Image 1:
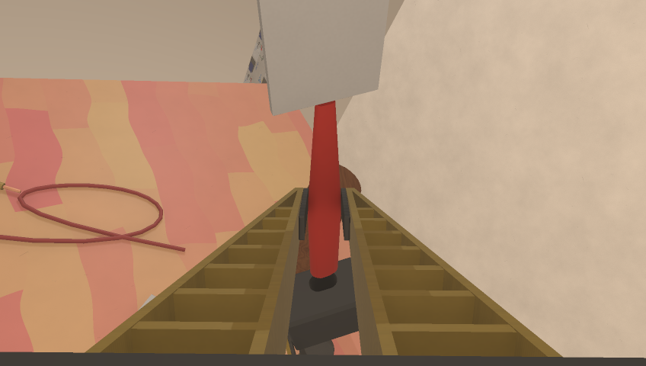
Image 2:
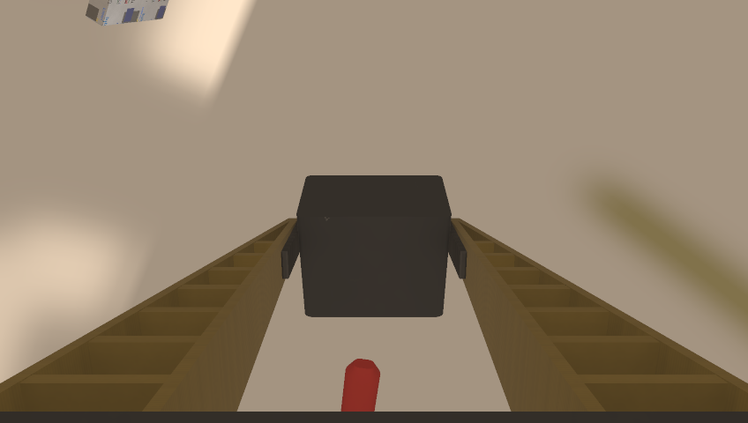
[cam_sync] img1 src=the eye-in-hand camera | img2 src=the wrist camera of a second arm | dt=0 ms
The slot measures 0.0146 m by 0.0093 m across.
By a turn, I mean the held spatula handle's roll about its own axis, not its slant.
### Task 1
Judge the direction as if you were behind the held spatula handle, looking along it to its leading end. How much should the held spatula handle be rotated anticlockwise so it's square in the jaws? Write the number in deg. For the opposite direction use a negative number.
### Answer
-21
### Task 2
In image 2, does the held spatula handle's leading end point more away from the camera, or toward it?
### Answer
toward
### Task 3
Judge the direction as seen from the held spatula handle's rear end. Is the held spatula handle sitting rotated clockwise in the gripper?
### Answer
no
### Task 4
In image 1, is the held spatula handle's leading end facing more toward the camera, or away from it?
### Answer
away
